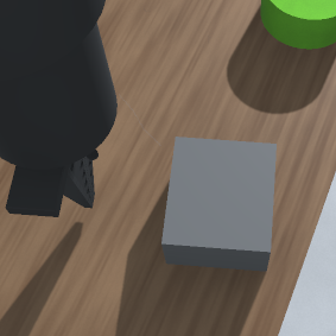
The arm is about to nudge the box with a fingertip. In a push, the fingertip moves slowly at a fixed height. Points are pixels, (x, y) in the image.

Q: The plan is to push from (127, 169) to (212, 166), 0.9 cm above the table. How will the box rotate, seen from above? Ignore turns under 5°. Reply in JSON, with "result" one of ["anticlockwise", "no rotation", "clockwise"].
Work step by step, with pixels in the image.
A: In the image, it goes mostly right.
The center of mass is at (221, 204).
The push's line passes above the center of mass.
Pushing right, above the center of mass, turns it clockwise.
Answer: {"result": "clockwise"}
